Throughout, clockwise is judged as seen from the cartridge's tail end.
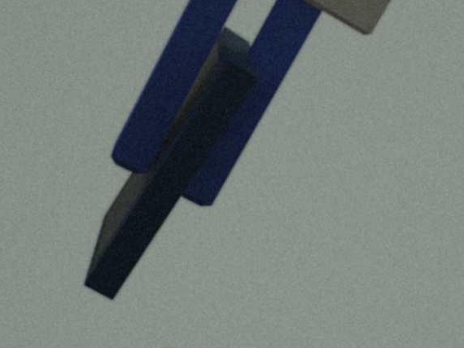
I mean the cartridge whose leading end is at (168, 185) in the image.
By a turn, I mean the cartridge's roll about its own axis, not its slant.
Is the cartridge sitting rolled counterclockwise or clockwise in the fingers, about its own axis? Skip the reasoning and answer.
Counterclockwise
